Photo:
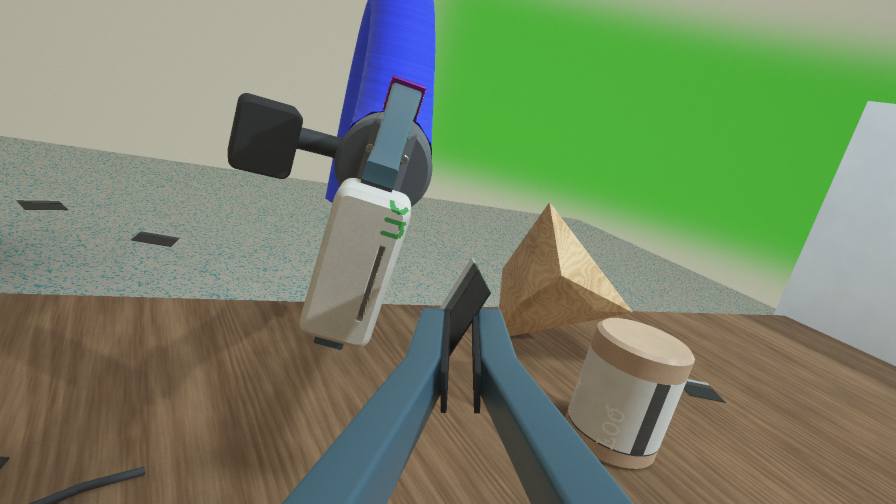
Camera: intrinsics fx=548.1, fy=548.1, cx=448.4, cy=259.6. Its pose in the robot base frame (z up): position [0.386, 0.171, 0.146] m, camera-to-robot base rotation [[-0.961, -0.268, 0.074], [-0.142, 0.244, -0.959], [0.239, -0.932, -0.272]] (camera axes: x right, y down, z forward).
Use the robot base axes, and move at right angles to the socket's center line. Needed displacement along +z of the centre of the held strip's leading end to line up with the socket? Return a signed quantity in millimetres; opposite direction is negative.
-6.9
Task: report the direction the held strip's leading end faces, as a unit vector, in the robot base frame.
[0.30, -0.95, 0.04]
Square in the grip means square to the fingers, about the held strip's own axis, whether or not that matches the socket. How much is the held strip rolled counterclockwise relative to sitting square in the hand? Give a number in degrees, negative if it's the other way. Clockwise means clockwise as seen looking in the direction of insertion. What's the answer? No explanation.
-31
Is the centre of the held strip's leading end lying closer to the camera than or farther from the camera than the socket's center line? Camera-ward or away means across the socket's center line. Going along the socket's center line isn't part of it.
closer
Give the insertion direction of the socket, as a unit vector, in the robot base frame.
[0.21, -0.98, 0.05]
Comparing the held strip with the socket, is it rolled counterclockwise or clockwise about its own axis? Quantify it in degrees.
clockwise, 12°
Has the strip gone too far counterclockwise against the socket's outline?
No
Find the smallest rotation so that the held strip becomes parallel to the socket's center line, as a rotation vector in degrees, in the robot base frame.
[0, 0, -5]
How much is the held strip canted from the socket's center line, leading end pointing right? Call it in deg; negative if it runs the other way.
-5
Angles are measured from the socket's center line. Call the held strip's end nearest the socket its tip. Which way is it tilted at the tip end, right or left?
left
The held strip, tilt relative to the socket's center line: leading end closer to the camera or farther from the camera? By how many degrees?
0°
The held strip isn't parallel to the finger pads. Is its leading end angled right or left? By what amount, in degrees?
left, 10°
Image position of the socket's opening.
(370, 284)
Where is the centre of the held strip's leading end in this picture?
(450, 293)
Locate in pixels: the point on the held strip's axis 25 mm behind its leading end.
(463, 331)
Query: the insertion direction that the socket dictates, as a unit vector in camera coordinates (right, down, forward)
[-0.05, -0.34, 0.94]
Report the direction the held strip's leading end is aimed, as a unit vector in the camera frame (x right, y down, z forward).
[-0.14, -0.35, 0.93]
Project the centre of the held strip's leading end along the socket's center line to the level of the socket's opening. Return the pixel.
(448, 281)
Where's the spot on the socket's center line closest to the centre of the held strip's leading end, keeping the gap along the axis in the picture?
(367, 297)
